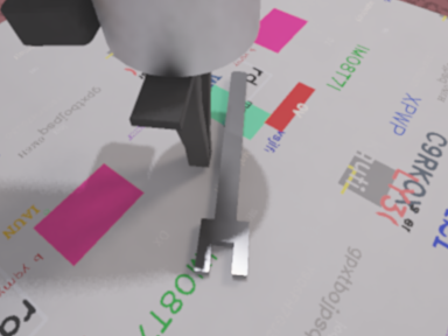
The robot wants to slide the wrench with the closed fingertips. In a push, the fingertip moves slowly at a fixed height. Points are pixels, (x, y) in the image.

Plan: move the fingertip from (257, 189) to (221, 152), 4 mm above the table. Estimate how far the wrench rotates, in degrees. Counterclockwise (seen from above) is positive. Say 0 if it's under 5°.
0
